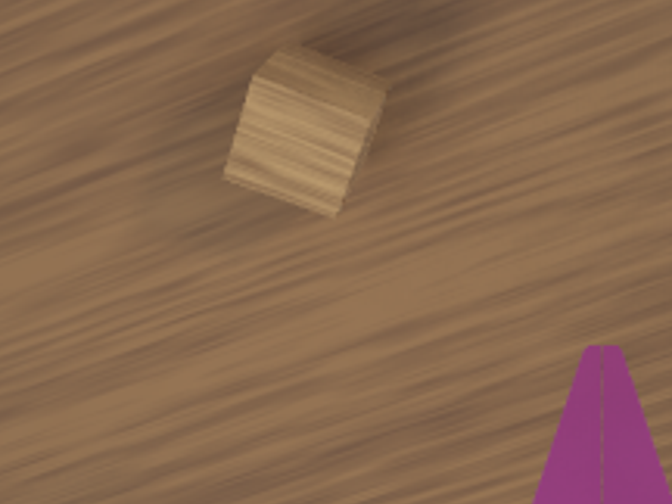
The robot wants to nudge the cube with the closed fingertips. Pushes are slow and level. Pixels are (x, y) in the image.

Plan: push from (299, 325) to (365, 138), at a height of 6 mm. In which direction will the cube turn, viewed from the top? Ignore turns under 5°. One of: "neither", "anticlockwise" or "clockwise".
anticlockwise
